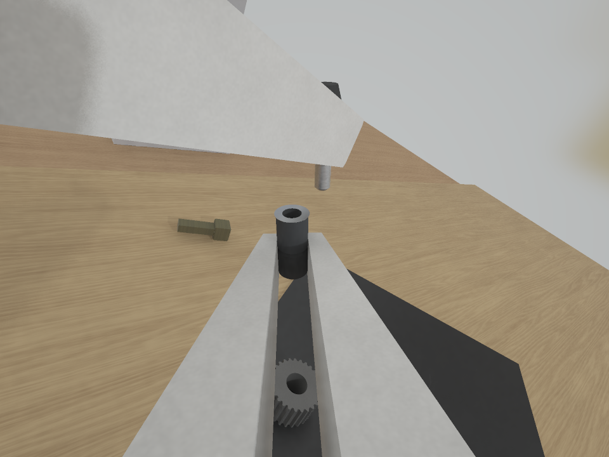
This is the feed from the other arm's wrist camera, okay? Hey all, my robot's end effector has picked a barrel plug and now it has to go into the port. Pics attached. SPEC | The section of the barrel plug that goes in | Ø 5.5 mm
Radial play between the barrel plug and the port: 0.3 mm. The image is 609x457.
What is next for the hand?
Shift the barrel plug 9.9 mm to the left and 17.1 mm nearer to the camera. Then slide it straight in.
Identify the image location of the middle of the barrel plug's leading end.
(322, 188)
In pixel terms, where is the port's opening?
(291, 213)
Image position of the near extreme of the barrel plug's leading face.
(322, 190)
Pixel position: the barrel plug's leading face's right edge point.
(327, 188)
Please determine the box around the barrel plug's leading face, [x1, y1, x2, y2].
[316, 186, 327, 190]
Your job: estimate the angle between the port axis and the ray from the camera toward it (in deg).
60 deg
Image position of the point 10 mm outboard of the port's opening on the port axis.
(291, 183)
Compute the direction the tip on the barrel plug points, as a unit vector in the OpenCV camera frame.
[0.00, 0.85, 0.53]
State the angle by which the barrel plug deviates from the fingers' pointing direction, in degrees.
64 deg
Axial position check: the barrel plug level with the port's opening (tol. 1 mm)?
Yes
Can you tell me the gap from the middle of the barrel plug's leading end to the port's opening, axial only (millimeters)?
0.2 mm
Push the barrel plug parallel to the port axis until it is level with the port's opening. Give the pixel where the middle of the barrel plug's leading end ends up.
(322, 188)
